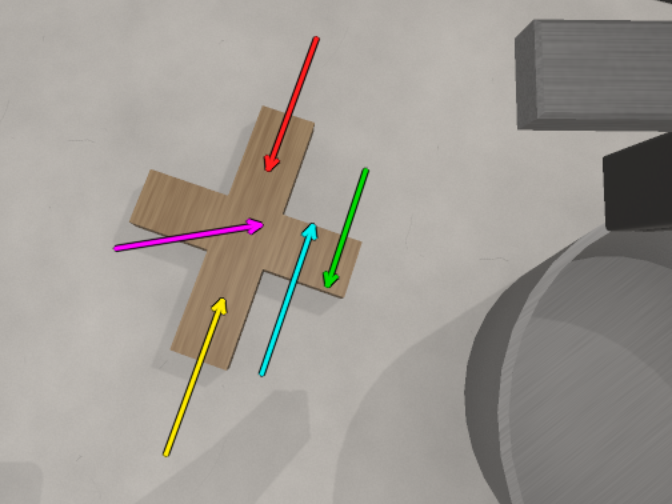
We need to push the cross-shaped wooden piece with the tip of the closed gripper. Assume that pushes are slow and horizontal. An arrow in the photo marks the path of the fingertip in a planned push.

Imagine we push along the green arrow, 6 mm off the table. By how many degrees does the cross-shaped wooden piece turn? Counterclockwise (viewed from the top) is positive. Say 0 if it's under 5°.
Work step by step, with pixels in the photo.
The push goes from [365, 170] to [327, 285].
In the photo, it goes mostly down.
The center of mass is at [246, 234].
The push's line passes right of the center of mass.
Pushing down, right of the center of mass, turns it clockwise.
Answer: -29
